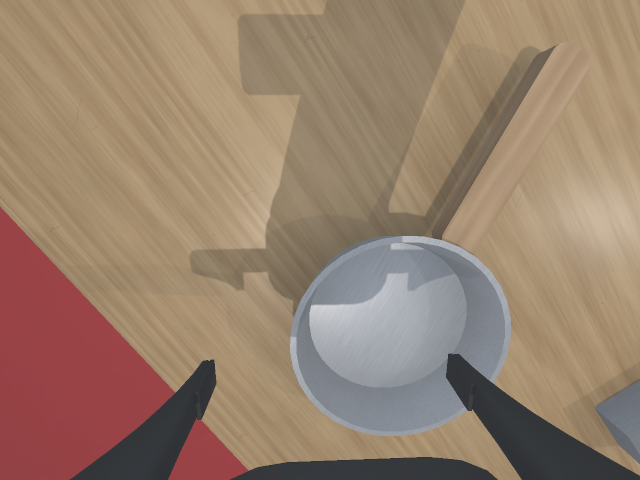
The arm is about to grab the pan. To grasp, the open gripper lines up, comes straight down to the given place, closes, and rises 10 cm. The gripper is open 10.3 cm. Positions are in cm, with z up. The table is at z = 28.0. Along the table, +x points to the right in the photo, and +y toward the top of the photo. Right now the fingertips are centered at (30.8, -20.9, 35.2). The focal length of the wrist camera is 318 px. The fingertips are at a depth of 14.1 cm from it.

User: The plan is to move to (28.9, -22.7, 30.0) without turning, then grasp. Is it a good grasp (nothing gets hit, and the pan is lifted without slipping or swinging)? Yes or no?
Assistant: No
